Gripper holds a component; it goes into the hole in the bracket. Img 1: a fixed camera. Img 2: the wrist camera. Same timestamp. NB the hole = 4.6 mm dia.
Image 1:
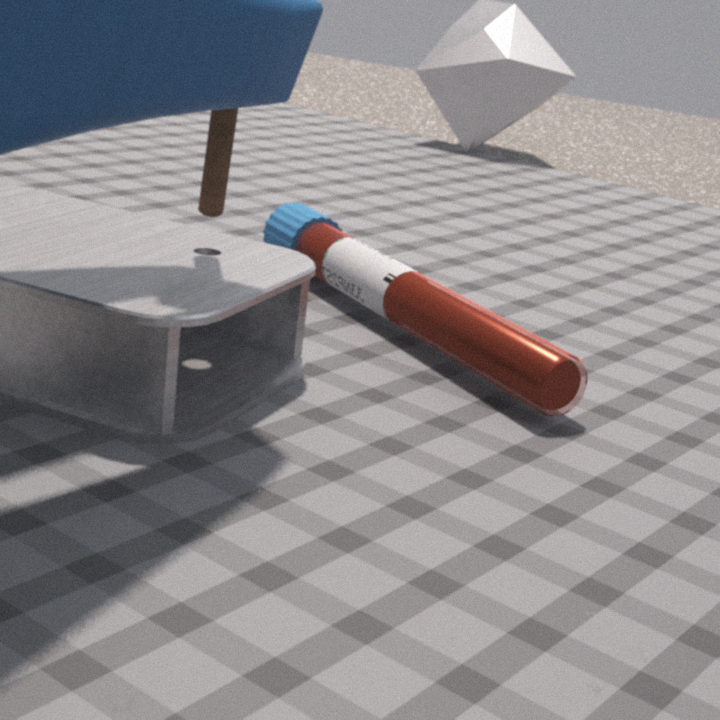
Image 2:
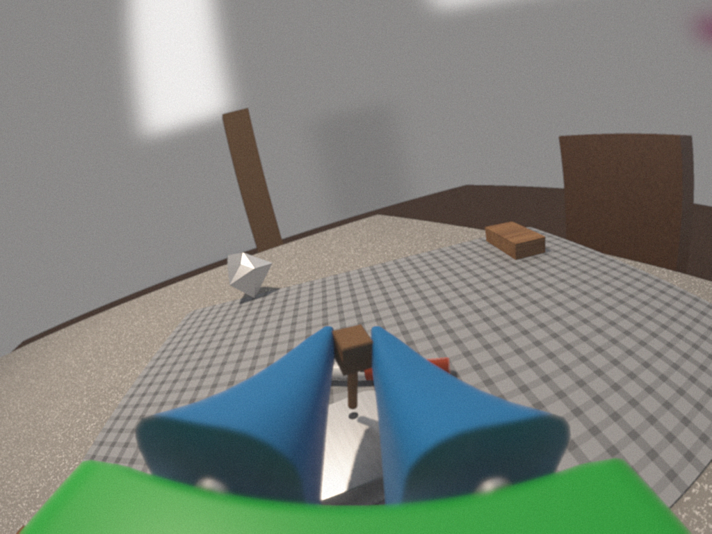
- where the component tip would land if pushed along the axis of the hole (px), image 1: (207, 254)

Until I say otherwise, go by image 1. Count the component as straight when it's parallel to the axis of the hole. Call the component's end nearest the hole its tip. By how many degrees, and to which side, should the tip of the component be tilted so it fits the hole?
3° to the right

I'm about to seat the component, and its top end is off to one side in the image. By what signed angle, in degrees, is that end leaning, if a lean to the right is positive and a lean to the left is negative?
3°

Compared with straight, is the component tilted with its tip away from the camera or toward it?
It's tilted with its tip away from the camera.

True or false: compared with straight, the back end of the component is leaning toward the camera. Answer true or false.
true
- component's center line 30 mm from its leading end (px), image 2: (352, 354)
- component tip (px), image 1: (210, 212)
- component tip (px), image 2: (352, 406)
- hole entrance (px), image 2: (353, 415)
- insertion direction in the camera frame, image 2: [0.22, 0.92, 0.32]
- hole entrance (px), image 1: (207, 251)
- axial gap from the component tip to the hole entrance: 7.0 mm
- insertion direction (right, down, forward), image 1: [-0.12, 0.93, 0.34]
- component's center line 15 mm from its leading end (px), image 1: (222, 126)
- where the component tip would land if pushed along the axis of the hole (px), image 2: (356, 417)
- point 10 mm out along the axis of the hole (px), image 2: (347, 400)

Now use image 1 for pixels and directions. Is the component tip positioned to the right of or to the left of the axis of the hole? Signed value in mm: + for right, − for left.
0.0
